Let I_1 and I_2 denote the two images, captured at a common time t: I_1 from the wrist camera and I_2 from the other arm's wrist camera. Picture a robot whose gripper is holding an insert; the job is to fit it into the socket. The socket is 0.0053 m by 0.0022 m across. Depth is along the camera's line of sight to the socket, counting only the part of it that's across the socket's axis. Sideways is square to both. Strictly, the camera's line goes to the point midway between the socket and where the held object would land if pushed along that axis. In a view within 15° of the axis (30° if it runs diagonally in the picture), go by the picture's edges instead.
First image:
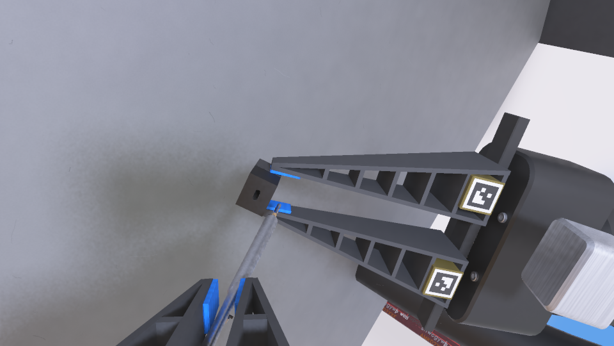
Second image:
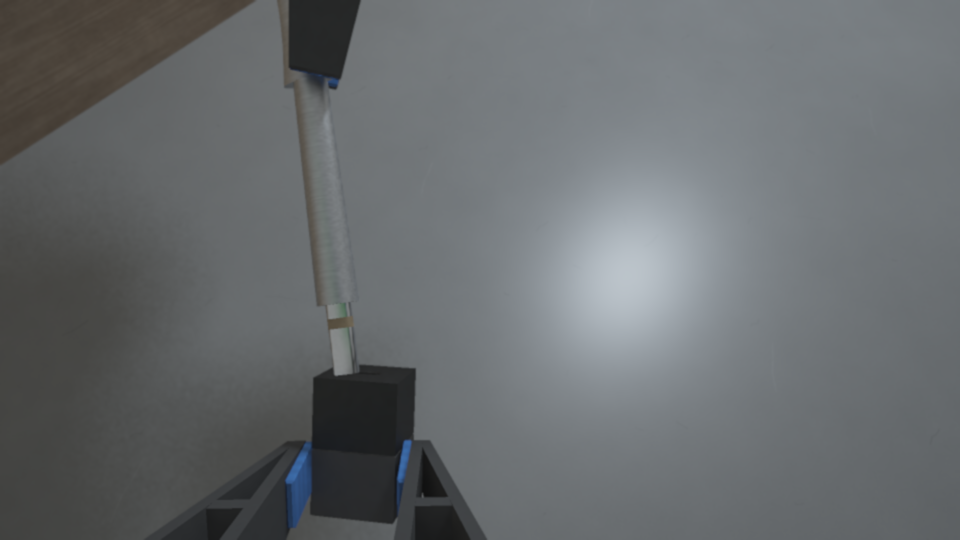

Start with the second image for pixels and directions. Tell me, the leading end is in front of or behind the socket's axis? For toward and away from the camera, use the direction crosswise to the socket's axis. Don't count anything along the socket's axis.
in front

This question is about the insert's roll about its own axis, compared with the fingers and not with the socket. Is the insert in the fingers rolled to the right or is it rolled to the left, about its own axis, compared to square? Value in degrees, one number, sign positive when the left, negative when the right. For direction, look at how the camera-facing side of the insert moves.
28.9

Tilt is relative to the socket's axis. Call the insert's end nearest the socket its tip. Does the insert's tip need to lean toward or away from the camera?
It needs to lean away from the camera.

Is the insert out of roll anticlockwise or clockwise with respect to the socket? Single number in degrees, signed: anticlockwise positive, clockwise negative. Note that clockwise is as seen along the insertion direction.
-4.5

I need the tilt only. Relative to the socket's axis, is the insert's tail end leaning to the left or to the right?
left
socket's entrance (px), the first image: (256, 195)
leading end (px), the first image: (277, 207)
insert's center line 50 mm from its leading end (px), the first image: (239, 283)
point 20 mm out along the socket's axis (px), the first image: (247, 212)
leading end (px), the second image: (346, 373)
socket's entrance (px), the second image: (367, 372)
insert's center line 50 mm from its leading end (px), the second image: (312, 103)
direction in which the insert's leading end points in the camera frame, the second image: [0.14, 0.99, -0.04]
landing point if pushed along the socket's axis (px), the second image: (346, 386)
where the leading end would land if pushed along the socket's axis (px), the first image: (278, 205)
